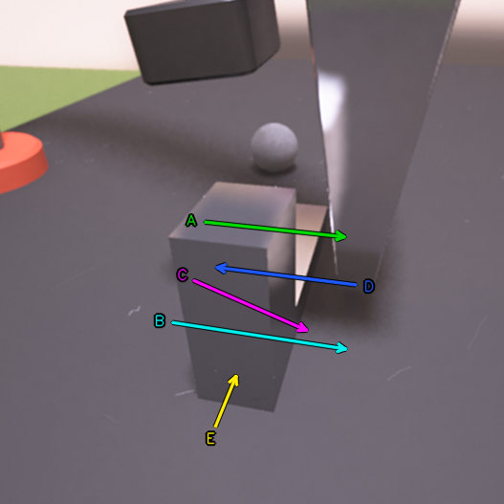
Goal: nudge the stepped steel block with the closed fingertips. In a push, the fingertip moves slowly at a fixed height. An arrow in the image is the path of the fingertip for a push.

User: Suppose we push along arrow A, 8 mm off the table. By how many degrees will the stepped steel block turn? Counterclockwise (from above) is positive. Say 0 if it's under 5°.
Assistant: -31
